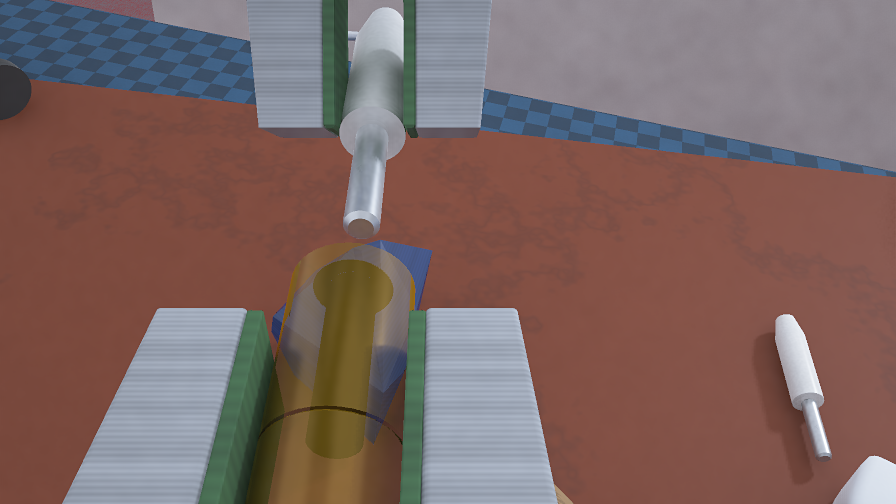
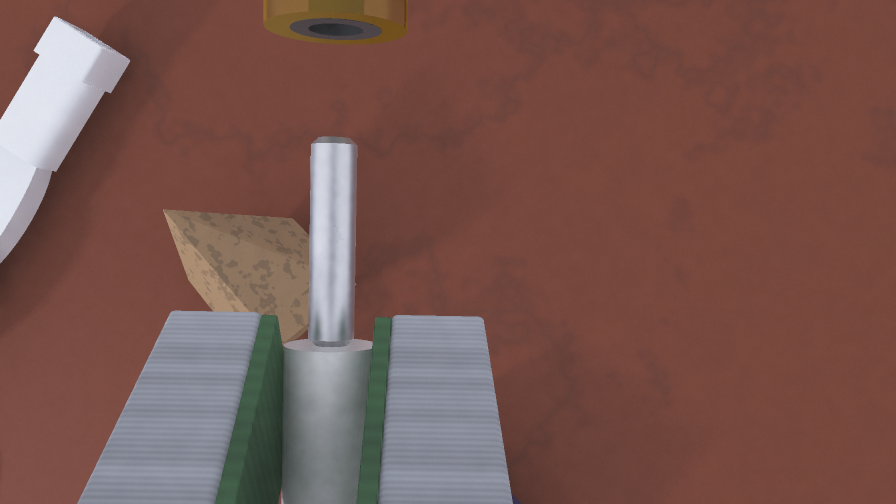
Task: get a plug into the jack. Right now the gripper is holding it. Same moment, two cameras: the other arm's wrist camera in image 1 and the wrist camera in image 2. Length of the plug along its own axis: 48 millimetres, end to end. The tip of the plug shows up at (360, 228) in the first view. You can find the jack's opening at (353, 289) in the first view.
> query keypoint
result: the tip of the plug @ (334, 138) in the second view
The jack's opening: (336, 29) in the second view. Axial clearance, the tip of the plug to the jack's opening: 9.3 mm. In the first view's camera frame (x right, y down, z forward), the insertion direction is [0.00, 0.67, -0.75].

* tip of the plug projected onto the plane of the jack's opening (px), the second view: (336, 29)
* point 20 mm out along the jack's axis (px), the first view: (368, 169)
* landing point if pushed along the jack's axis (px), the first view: (353, 289)
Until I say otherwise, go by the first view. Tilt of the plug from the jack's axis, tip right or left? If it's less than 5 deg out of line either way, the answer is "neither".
neither
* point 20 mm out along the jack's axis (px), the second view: (332, 261)
